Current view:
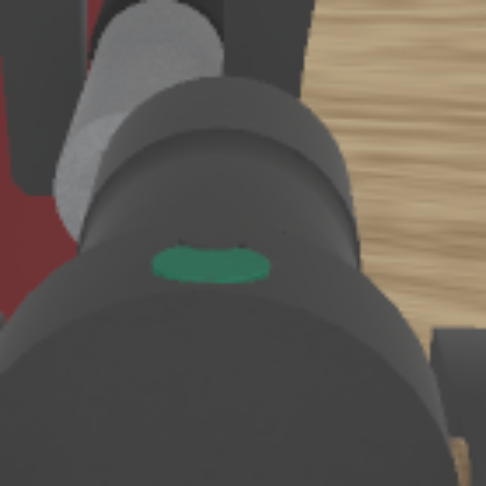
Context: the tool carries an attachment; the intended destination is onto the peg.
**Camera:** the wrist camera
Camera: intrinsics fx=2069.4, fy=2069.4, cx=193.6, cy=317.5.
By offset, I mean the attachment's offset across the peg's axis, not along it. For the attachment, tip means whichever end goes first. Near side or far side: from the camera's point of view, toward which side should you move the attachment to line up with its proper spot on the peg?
Far side
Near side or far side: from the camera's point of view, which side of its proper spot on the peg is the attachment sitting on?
Near side
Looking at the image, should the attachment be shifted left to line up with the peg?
Yes
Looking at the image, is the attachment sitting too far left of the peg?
No
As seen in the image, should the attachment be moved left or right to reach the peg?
Left
